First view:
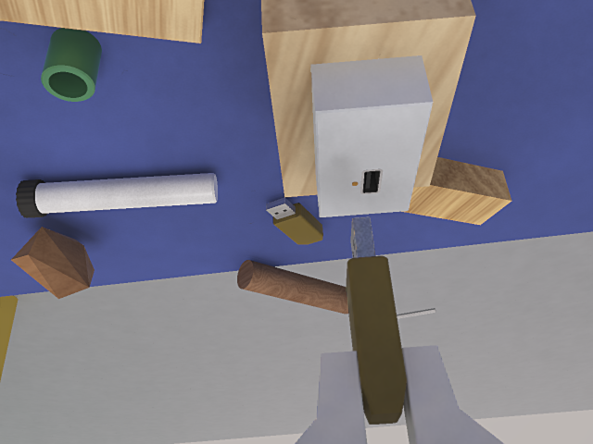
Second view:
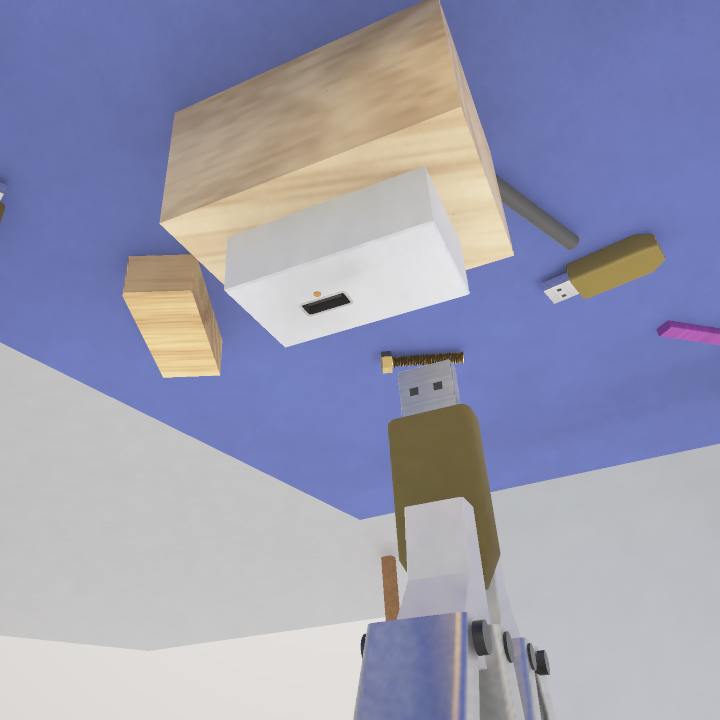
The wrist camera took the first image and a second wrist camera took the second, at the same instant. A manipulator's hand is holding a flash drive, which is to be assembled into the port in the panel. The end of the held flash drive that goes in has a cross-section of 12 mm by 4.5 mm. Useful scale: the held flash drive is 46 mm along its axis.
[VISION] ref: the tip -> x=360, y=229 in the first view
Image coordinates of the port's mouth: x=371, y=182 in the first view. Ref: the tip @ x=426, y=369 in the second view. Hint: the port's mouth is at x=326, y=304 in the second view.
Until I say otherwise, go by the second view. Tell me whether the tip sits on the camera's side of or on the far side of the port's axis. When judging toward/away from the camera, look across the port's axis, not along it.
camera's side
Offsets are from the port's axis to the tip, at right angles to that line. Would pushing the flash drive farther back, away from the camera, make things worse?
No
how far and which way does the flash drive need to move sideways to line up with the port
22.9 mm left
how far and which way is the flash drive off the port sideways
22.9 mm right
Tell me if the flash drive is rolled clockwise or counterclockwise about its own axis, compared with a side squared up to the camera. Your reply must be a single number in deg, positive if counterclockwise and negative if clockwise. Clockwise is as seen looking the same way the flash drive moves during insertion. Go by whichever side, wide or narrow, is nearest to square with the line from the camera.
15
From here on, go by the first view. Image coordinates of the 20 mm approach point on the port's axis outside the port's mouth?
x=379, y=235
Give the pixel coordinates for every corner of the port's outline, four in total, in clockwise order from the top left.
x=364, y=171, x=380, y=170, x=377, y=192, x=362, y=193
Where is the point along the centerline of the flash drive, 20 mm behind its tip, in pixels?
x=369, y=302
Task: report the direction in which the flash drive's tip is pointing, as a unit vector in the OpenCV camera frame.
[-0.05, -0.86, 0.51]
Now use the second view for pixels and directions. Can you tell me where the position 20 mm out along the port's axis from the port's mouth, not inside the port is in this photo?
x=328, y=368
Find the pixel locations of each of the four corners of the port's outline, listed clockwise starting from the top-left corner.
x=301, y=305, x=343, y=292, x=351, y=302, x=309, y=315
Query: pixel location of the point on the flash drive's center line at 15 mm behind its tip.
x=434, y=432
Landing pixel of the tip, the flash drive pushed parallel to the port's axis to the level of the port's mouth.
x=411, y=254
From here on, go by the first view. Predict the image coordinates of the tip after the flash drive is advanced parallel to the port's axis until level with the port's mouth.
x=347, y=130
